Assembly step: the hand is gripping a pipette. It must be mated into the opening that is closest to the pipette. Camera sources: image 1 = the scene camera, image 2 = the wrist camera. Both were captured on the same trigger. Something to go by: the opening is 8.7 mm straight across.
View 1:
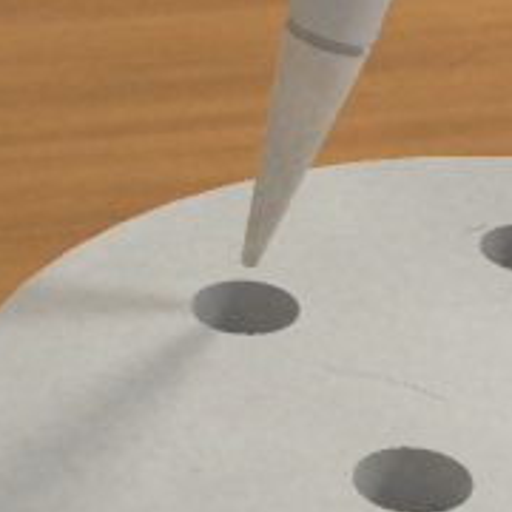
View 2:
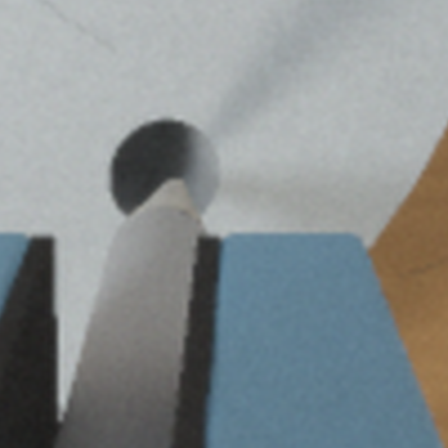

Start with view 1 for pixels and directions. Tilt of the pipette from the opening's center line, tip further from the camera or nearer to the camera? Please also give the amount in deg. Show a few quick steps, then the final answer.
If it were straight, the pipette would be seen about 61° from end-on
It's seen about 67° from end-on
Its tail end leans 67 - 61 = 6° further from the camera, so its tip points nearer to the camera
Final answer: Nearer, 6°

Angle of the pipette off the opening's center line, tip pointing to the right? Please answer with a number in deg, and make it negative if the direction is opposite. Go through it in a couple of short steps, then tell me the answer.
Tip at (248, 263)
20 mm back along its center line: (328, 34)
If it were straight, that would be at (263, 31)
The difference has a component of 64.7 px to the right
At about 13.17 px/mm, that's 64.7 / 13.17 = 4.9 mm
Its tail end leans asin(4.9 / 20) = 14° that way, so its tip points to the left
Final answer: -14
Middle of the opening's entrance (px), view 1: (245, 307)
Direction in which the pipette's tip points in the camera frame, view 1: [-0.32, 0.90, 0.30]
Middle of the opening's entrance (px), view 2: (165, 175)
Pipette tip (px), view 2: (174, 187)
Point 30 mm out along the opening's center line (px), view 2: (267, 274)
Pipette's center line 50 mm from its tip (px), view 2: (136, 405)
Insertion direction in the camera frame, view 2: [-0.26, -0.13, 0.96]
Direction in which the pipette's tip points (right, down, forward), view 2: [0.00, -0.15, 0.99]
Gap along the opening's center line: 3.8 mm
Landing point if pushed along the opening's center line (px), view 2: (163, 176)
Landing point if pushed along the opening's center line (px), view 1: (245, 306)
